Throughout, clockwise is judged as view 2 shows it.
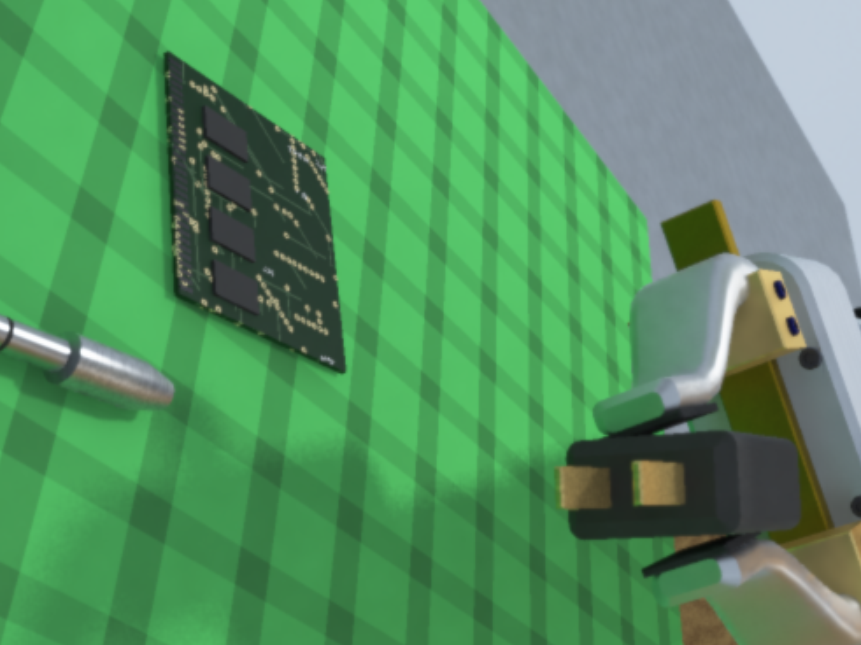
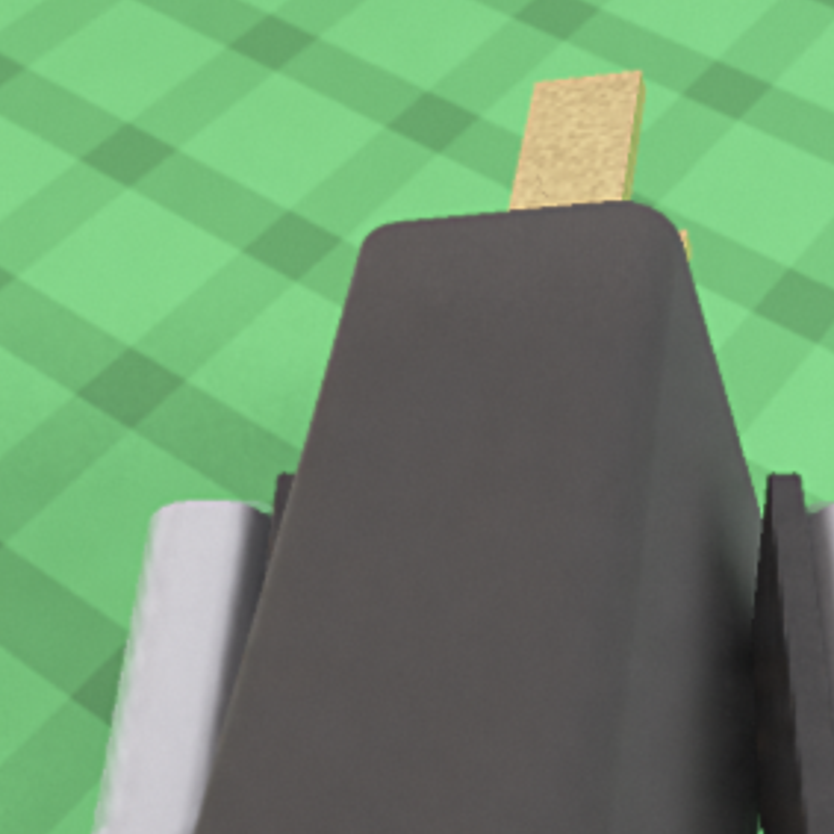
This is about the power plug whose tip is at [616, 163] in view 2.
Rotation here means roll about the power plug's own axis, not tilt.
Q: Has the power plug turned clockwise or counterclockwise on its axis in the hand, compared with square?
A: Counterclockwise
